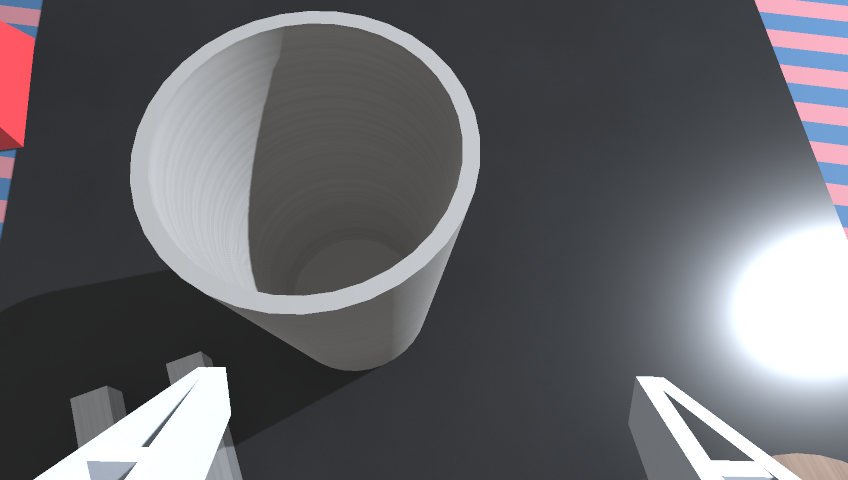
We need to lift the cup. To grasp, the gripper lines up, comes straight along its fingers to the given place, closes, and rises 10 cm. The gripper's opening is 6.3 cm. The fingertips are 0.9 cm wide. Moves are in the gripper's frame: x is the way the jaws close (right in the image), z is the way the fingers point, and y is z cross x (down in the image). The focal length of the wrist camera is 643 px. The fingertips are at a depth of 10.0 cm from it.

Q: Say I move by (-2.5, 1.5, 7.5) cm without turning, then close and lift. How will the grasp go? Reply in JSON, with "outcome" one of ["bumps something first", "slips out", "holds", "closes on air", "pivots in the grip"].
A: {"outcome": "holds"}

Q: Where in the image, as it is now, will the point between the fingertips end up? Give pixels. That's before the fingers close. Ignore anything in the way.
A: (341, 274)

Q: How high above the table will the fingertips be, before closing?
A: 4.5 cm
